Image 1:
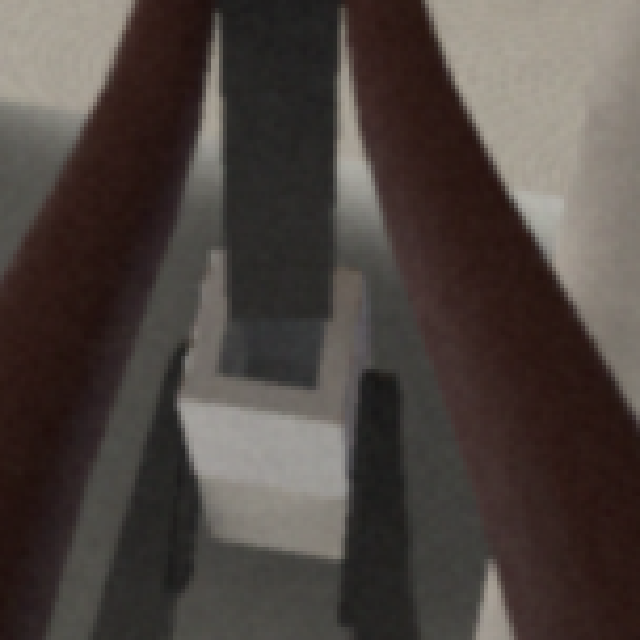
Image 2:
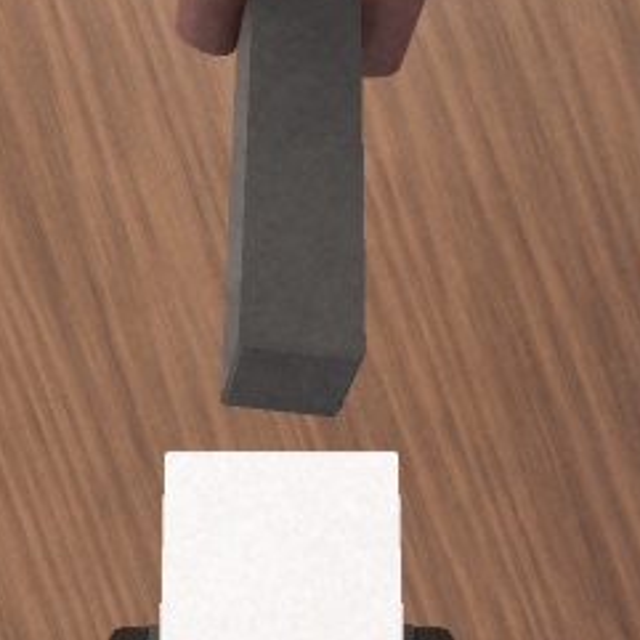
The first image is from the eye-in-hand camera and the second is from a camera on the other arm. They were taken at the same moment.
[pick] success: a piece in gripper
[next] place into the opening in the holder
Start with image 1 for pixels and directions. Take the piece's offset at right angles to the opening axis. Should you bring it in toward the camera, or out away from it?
In toward the camera
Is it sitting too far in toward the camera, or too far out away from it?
Too far out away from it
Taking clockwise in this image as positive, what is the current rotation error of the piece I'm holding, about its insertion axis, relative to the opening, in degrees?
-11°
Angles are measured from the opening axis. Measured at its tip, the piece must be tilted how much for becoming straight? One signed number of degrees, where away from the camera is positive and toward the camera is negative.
+11°
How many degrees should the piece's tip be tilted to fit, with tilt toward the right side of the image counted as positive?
5°
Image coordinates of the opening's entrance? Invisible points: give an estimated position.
[274, 333]
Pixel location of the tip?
[279, 279]
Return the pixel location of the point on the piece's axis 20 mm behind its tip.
[279, 162]
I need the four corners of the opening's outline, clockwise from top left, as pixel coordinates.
[235, 279], [332, 293], [316, 390], [215, 374]
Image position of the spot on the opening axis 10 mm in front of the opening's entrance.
[269, 295]
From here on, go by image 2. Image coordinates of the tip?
[290, 383]
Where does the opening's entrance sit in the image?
[281, 479]
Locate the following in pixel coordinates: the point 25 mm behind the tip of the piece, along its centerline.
[293, 184]
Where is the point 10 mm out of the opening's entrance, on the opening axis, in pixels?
[281, 380]
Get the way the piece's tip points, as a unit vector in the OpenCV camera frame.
[-0.02, 0.89, -0.46]
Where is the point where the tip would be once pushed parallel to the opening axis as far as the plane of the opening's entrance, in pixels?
[290, 485]
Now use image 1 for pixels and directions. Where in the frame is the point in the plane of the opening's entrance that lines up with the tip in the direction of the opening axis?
[284, 319]
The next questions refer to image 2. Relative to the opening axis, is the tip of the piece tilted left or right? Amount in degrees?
1° left
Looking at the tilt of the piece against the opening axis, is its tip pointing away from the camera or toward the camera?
Toward
